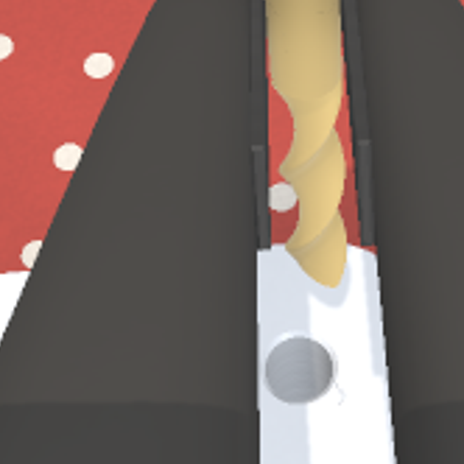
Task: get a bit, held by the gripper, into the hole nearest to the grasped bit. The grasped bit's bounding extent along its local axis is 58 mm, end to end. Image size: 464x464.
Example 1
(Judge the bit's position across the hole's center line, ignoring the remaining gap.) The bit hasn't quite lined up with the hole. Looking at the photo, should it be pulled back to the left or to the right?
It should be pulled back to the left.

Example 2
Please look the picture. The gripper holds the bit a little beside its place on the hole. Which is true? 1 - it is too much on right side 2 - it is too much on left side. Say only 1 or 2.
1

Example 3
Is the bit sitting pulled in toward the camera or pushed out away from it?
Pushed out away from the camera, 4.0 mm.

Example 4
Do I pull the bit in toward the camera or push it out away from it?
Pull it in toward the camera, 4.0 mm.
